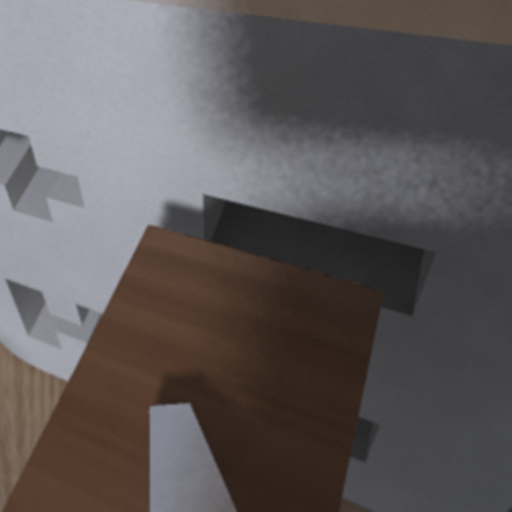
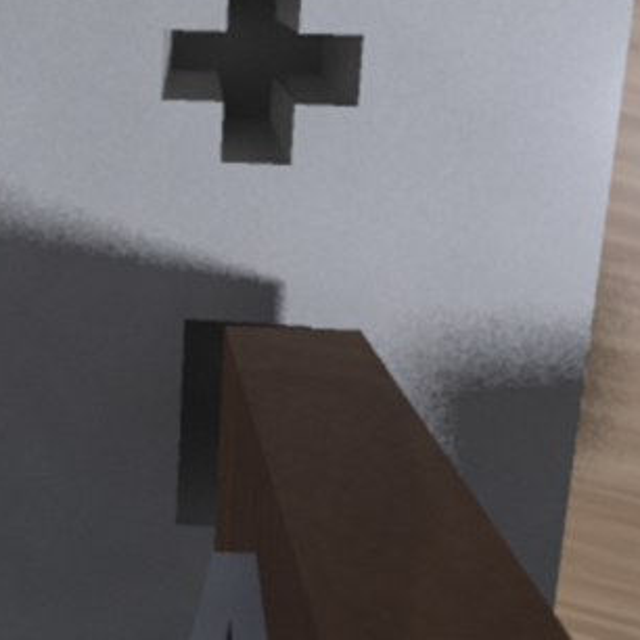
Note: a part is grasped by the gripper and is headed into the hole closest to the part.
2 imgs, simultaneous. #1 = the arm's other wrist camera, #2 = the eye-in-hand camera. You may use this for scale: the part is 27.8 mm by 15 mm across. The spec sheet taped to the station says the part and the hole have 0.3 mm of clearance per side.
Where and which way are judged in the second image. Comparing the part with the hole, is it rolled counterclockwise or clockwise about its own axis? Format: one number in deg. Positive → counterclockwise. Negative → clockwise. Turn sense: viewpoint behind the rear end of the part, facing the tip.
0

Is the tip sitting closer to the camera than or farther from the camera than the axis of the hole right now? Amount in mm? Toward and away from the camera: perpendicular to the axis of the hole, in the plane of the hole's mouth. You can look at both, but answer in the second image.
Closer, 4 mm

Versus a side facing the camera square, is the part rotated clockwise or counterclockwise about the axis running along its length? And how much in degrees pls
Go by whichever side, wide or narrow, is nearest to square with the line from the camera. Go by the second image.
Clockwise, 21 deg

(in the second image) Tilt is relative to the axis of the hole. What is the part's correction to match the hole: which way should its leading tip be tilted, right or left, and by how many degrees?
Right, 5 degrees
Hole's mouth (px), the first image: (305, 254)
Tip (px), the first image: (254, 287)
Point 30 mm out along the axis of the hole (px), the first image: (246, 459)
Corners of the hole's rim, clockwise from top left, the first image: (202, 193), (436, 252), (412, 316), (204, 255)
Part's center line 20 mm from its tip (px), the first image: (207, 422)
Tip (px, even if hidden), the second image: (284, 439)
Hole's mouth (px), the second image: (241, 428)
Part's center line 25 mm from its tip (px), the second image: (337, 589)
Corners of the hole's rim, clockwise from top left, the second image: (183, 318), (311, 326), (297, 534), (175, 524)
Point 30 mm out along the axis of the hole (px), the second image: (256, 590)
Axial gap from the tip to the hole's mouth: 10 mm
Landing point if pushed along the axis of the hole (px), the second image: (276, 398)
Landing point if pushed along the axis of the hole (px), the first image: (274, 227)
